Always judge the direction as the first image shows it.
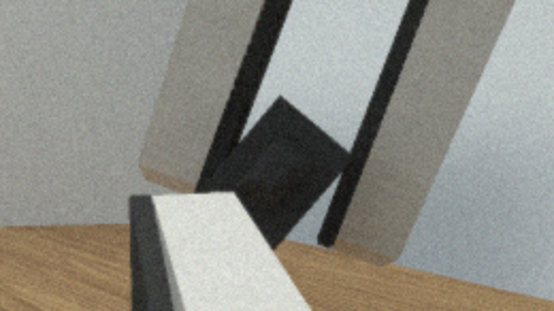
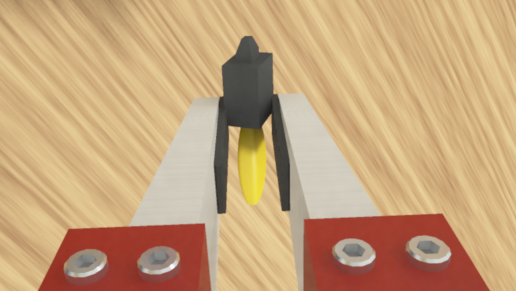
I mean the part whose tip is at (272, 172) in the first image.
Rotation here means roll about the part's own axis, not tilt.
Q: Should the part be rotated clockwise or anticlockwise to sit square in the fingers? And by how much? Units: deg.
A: Anticlockwise, 19.8°
